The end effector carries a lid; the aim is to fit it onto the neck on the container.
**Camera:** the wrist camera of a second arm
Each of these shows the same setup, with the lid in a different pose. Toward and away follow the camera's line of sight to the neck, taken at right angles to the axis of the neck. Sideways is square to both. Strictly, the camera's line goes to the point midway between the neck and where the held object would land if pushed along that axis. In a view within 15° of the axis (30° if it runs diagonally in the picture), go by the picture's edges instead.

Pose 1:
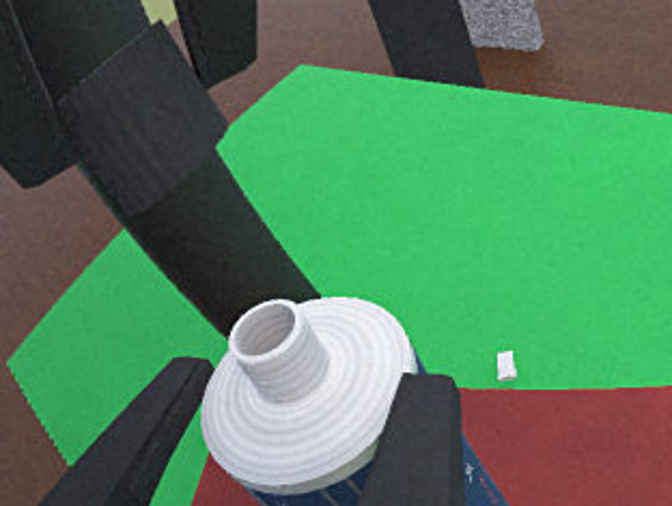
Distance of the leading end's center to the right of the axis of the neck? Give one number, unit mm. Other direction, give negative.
0.6

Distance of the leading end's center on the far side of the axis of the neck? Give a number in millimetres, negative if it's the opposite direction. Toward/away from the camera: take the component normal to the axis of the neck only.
1.5

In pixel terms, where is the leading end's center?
[176, 166]

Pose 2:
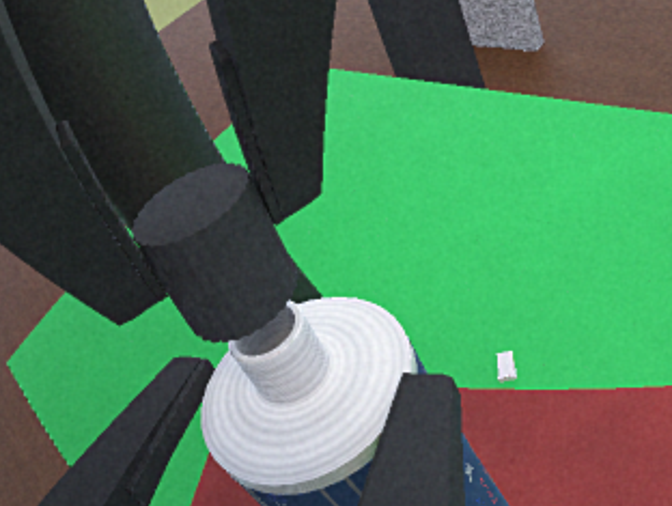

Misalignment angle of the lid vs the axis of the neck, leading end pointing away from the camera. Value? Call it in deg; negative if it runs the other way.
0

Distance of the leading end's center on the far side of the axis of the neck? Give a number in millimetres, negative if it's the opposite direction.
-0.3

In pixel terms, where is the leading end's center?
[242, 295]

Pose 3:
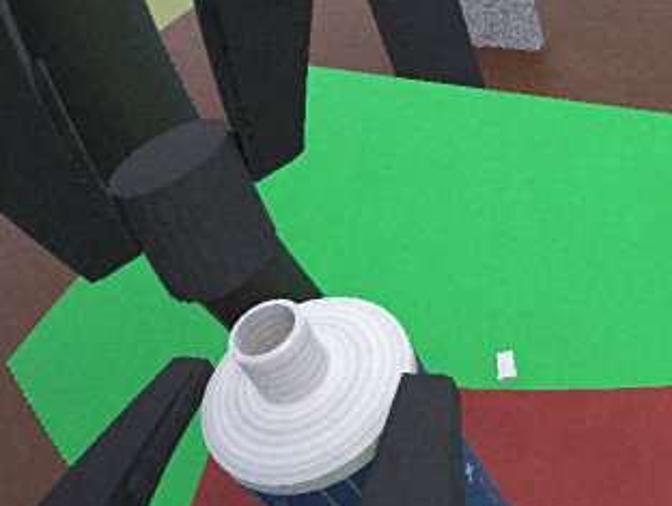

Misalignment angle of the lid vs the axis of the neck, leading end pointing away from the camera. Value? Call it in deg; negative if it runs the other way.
0

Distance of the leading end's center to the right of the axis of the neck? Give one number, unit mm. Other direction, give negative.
0.0

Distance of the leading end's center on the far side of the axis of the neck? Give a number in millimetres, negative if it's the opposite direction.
0.0

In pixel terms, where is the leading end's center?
[220, 257]

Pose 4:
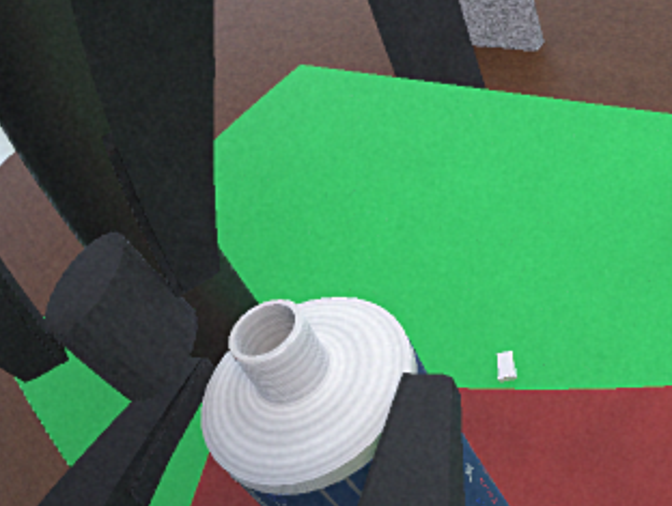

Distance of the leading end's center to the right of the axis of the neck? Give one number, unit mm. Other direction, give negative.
-19.1

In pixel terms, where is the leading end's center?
[157, 350]

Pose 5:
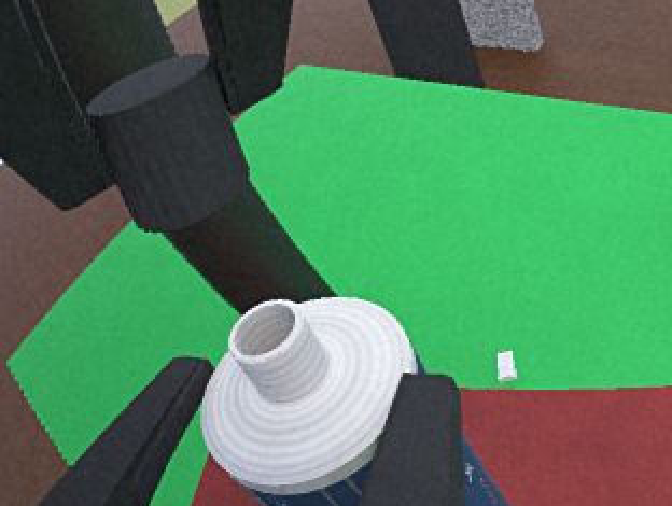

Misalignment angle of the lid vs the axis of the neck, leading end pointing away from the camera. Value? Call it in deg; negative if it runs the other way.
0

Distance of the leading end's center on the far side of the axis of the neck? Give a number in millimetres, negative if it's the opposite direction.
4.1

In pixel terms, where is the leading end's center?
[191, 193]

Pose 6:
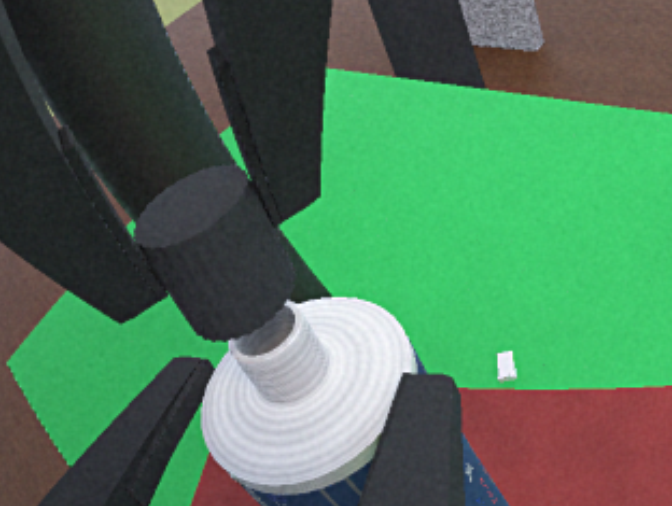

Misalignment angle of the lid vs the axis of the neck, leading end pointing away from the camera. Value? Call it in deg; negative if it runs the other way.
0

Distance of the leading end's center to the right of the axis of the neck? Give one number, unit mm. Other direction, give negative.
-0.1

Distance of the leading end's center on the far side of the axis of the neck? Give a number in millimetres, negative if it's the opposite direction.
1.6

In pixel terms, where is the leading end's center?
[242, 295]

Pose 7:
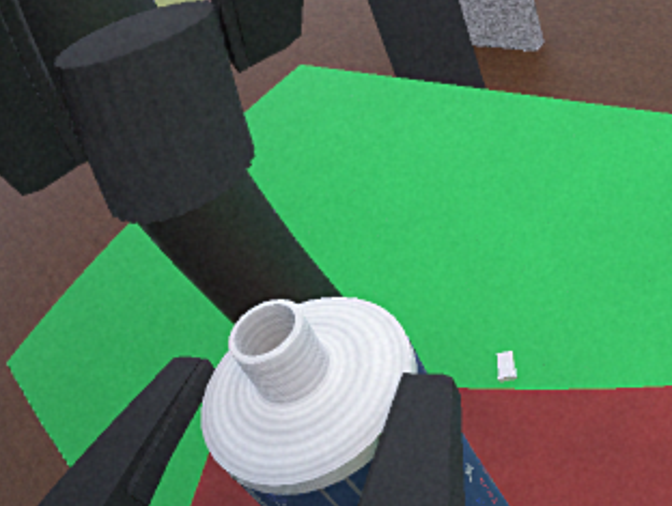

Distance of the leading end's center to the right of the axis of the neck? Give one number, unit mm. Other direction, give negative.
0.5

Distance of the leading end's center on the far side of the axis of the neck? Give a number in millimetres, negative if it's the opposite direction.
-14.8

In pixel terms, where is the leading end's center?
[180, 174]

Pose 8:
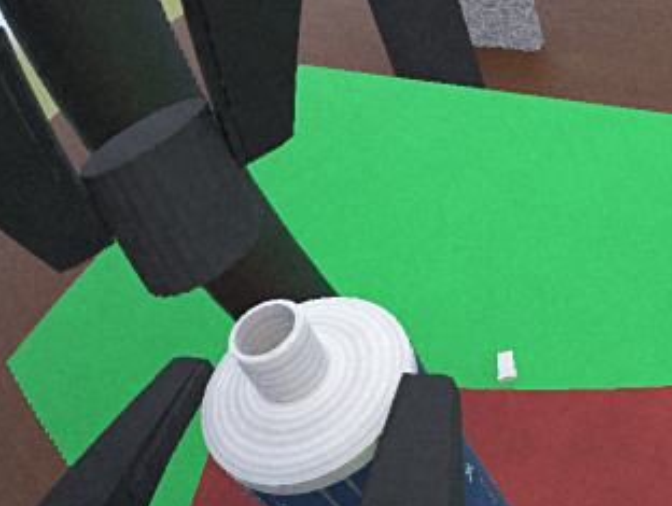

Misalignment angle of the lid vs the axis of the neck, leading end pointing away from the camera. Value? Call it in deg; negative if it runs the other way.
-5

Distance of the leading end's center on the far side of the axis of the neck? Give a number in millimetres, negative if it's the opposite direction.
-7.0

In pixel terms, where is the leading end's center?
[203, 249]
